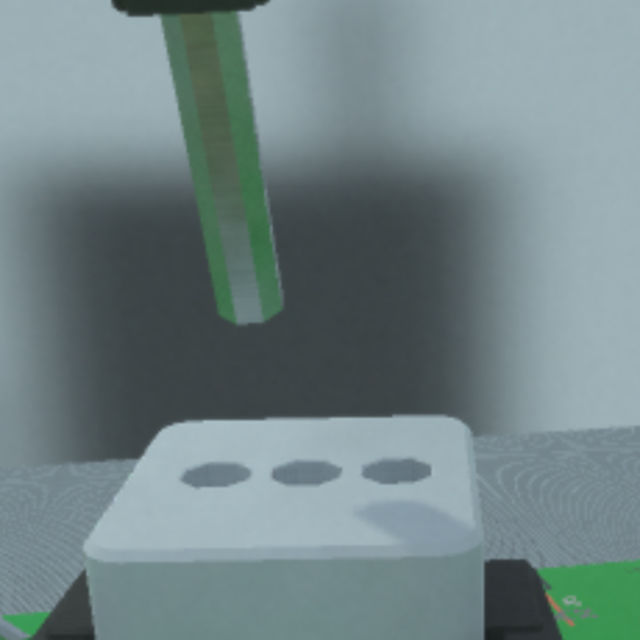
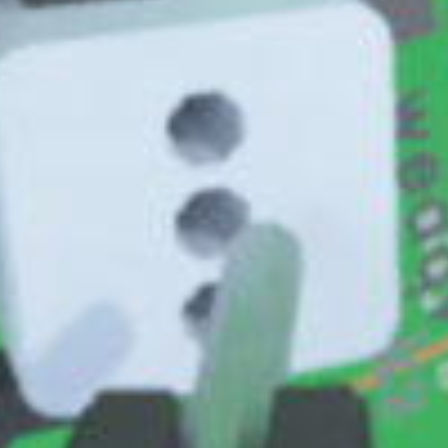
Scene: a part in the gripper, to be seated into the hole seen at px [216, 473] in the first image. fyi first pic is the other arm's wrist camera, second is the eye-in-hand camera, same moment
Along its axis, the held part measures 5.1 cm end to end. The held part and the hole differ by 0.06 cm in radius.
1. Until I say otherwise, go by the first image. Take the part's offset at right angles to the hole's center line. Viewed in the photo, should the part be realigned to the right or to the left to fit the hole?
Left
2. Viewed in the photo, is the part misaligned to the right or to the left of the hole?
Right
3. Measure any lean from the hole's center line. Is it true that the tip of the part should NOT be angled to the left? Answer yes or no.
no
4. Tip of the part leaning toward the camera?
No
